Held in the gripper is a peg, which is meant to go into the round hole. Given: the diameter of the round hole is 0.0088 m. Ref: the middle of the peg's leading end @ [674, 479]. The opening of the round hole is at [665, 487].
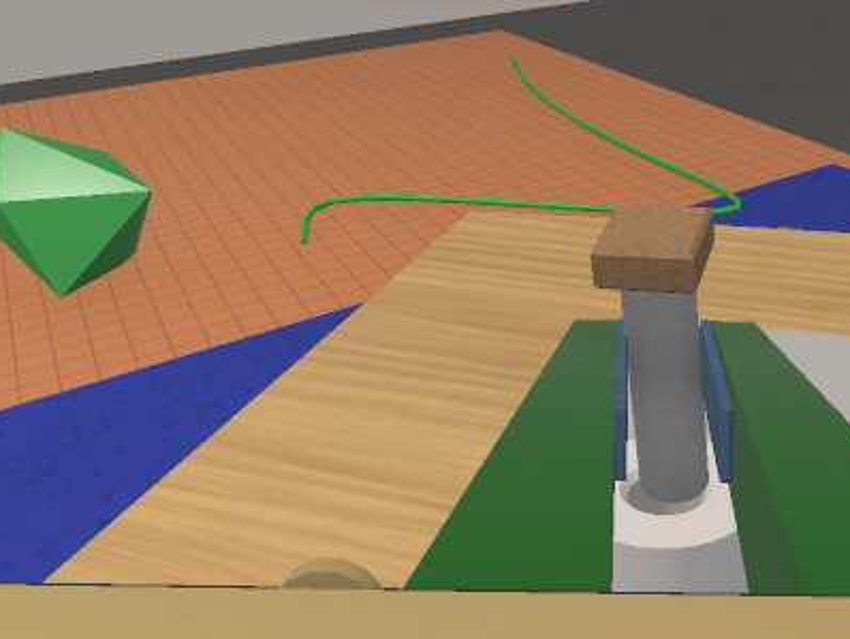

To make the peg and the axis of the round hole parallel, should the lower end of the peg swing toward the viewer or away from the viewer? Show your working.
If it were straight, the peg would be seen about 56° from end-on
It's seen about 49° from end-on
Its back end leans 56 - 49 = 7° toward the viewer, so its lower end points away from the viewer
=> toward
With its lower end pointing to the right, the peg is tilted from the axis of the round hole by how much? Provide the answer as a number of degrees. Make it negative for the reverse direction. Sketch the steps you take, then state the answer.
Lower end at [674, 479]
30 mm back along its center line: [654, 249]
If it were straight, that would be at [666, 234]
The difference has a component of 11.7 px to the left
At about 9.66 px/mm, that's 11.7 / 9.66 = 1.2 mm
Its back end leans asin(1.2 / 30) = 2° that way, so its lower end points to the right
=> 2
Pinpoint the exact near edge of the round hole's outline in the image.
[666, 510]
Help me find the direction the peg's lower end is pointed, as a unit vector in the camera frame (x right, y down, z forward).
[0.09, 0.89, 0.44]
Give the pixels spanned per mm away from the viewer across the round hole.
5.1
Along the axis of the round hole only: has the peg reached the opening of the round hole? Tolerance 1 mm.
yes
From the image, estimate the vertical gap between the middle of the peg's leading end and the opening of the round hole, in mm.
0.6 mm
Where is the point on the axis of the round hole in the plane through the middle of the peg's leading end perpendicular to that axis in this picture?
[665, 482]
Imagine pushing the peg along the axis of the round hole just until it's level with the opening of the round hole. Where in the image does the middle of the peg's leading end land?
[674, 484]
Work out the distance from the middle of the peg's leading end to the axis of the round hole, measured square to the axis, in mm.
1.2 mm
